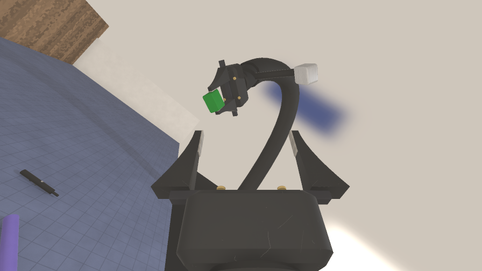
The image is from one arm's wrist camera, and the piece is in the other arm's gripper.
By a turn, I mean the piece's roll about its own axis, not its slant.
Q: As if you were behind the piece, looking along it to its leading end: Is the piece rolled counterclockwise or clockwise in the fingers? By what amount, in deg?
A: 12° clockwise
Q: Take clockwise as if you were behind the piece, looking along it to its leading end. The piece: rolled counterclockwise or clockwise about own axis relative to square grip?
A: clockwise
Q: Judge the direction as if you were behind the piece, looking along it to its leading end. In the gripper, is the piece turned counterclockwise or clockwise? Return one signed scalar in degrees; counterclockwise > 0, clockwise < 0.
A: -12
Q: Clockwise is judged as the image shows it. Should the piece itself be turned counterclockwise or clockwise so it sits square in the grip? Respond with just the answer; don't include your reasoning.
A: clockwise
